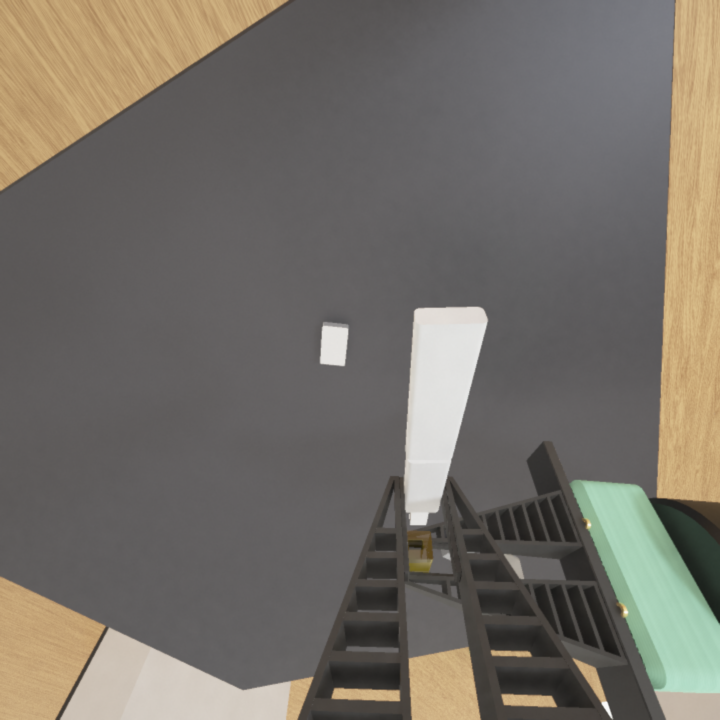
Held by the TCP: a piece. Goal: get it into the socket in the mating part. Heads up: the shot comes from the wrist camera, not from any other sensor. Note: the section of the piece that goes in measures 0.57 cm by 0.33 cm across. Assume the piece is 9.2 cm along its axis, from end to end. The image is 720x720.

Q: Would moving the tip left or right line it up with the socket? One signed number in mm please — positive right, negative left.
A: +1

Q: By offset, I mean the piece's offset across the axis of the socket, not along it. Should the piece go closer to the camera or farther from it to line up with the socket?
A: Closer

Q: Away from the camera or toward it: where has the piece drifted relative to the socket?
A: Away from it

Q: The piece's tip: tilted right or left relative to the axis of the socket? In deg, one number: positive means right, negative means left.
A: 0
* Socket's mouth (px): (415, 544)
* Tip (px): (417, 520)
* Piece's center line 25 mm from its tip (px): (422, 490)
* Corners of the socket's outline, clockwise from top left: (408, 539), (422, 540), (423, 549), (408, 549)
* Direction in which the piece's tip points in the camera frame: [0.04, 0.71, 0.71]
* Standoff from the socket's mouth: 23 mm
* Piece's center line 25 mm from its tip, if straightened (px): (422, 490)
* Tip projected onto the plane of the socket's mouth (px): (414, 542)
